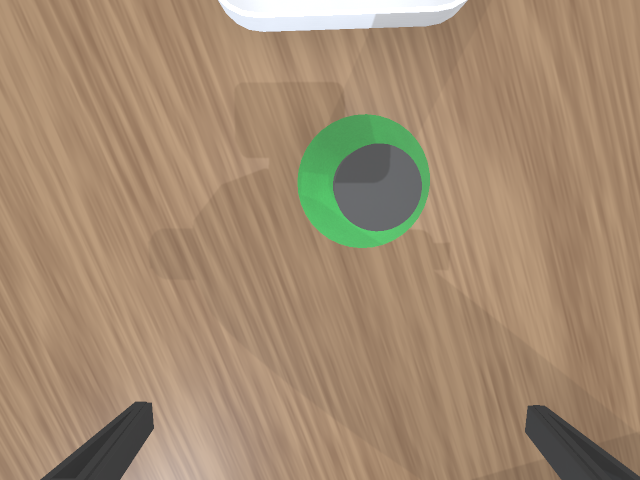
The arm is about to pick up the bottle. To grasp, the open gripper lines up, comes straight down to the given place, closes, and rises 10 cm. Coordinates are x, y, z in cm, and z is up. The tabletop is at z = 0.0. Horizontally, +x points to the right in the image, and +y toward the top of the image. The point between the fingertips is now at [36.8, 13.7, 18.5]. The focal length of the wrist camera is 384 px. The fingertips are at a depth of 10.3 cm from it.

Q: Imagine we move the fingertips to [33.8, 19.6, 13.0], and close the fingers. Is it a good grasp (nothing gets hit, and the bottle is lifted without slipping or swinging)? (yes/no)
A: no
